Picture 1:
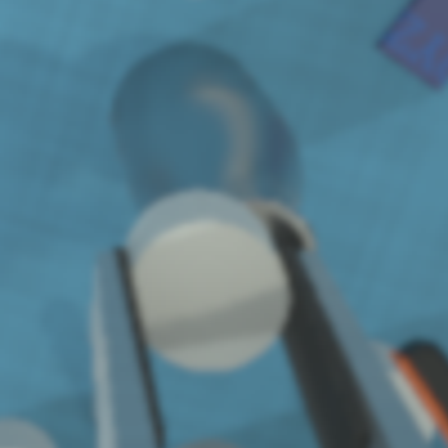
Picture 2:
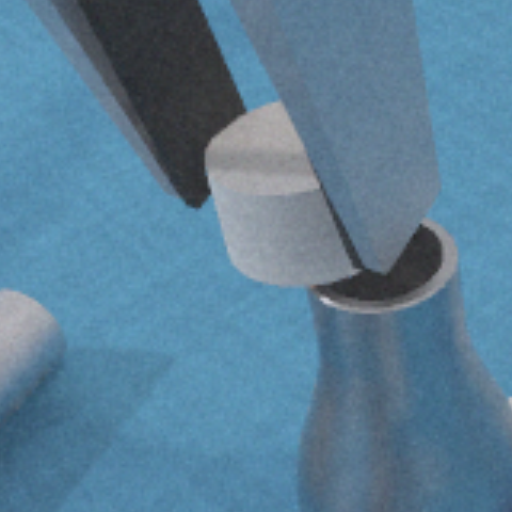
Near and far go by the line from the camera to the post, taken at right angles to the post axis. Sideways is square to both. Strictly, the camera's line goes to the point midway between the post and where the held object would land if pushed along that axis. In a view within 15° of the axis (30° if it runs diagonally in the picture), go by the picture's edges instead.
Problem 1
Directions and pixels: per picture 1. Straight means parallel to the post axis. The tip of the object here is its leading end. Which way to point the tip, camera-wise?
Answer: Toward the camera.
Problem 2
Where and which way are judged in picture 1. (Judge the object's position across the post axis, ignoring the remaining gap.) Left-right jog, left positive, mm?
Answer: -9 mm
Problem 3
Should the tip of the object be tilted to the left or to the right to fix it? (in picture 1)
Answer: The tip should be tilted to the left.
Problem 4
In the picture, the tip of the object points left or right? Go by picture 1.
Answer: right
